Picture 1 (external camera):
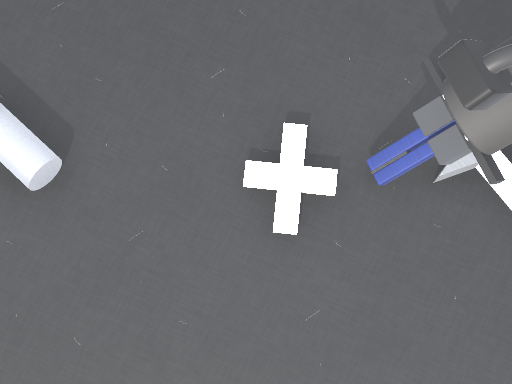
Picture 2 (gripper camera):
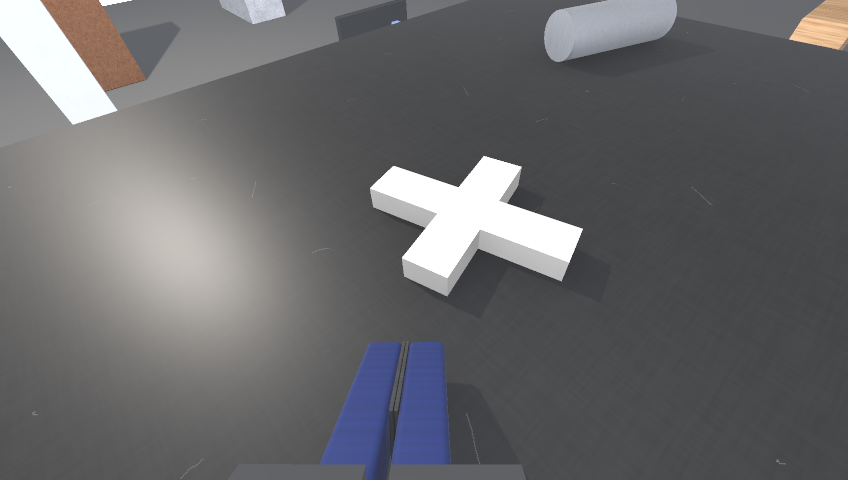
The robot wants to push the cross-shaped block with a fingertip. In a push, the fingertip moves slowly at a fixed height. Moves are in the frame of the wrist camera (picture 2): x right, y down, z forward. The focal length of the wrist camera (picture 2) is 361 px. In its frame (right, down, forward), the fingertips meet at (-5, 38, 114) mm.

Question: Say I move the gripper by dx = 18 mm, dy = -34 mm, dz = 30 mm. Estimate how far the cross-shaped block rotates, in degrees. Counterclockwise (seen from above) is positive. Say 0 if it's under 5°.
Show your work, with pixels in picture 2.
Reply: The push goes from (406, 359) to (454, 249).
In picture 2, it goes mostly up.
The center of mass is at (467, 217).
The push's line passes through the center of mass.
Pushing up, through the center of mass, slides it with almost no turn.
Answer: 0
